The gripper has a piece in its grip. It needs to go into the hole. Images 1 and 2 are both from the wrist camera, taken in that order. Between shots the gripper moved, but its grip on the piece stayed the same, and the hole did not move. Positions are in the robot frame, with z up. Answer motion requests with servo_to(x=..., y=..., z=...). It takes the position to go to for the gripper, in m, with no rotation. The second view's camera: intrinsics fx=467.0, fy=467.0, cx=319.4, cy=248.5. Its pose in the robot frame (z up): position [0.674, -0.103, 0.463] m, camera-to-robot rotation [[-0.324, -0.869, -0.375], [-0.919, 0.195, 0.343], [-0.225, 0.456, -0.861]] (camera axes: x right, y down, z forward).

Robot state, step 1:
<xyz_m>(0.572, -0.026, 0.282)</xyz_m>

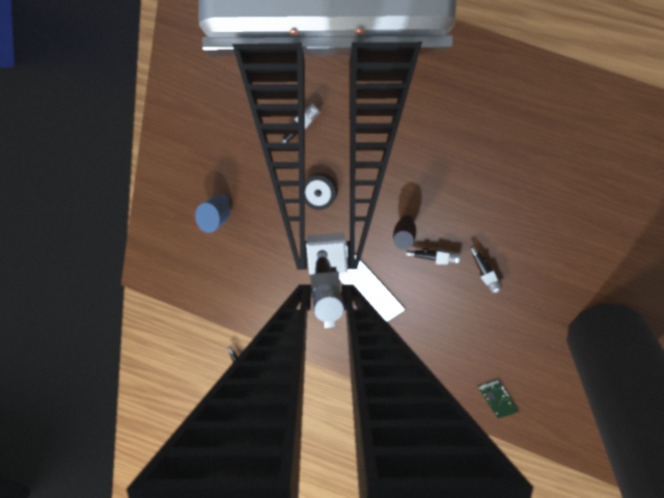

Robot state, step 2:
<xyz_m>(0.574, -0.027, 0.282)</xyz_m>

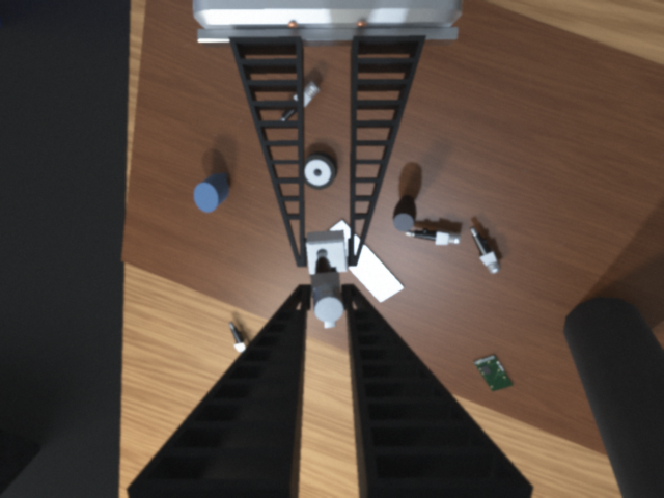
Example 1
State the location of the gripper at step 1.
(0.572, -0.026, 0.282)
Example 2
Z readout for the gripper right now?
0.282
